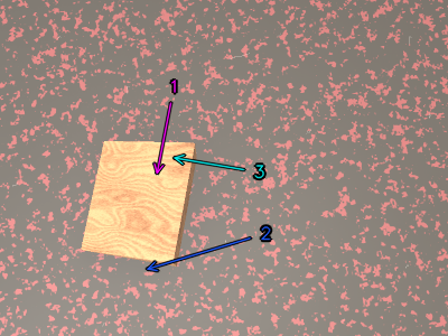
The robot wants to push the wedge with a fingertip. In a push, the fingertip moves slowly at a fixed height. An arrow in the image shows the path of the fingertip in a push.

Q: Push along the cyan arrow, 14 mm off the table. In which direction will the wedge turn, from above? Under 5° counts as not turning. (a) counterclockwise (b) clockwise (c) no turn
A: a
